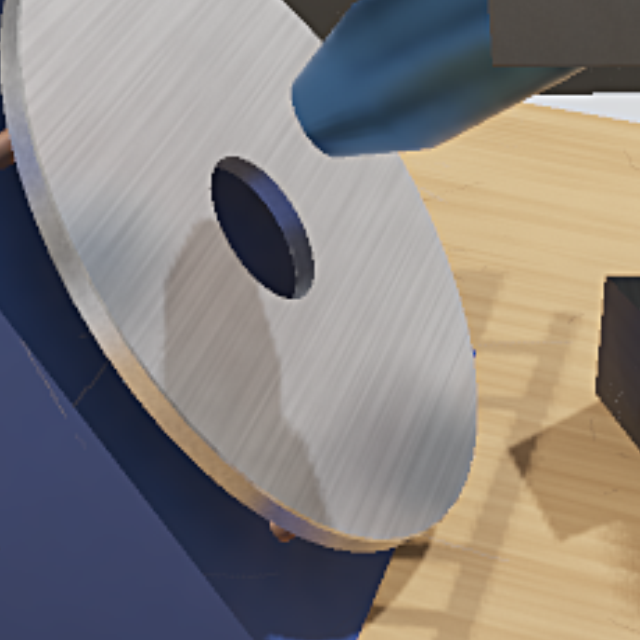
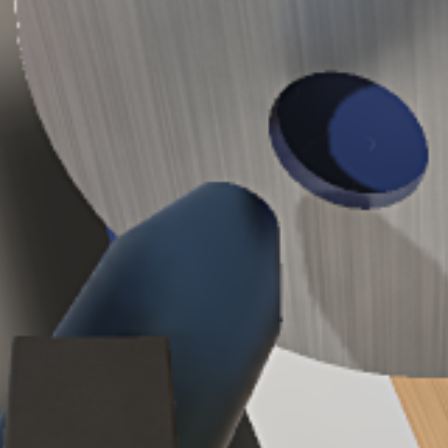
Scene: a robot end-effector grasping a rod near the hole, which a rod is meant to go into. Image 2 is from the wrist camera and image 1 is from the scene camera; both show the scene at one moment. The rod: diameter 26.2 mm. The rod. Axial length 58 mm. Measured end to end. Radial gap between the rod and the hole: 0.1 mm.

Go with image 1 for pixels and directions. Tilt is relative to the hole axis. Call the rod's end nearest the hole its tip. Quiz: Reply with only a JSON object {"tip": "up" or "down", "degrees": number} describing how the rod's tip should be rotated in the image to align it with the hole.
{"tip": "down", "degrees": 3}
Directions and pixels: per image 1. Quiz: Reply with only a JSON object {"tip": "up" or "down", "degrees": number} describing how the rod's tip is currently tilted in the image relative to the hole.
{"tip": "up", "degrees": 3}
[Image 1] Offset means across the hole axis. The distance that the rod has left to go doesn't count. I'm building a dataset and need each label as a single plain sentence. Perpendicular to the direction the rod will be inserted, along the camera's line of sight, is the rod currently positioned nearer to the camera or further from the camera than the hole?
It is positioned nearer to the camera.
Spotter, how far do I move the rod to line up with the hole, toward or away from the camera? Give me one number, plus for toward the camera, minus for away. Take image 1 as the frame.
-3 mm
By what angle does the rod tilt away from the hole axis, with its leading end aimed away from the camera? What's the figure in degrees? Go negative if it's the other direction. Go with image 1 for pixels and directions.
3
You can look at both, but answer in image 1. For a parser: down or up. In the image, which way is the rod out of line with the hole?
up
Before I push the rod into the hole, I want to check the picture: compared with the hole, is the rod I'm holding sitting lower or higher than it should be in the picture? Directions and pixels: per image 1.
higher
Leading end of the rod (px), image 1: [319, 116]
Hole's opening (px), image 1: [263, 227]
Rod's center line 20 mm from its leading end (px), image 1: [418, 62]
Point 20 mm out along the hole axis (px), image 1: [357, 170]
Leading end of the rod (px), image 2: [232, 219]
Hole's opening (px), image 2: [346, 143]
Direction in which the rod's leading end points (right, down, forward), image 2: [0.45, -0.56, 0.70]
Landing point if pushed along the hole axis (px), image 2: [282, 137]
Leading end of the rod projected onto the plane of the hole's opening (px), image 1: [223, 176]
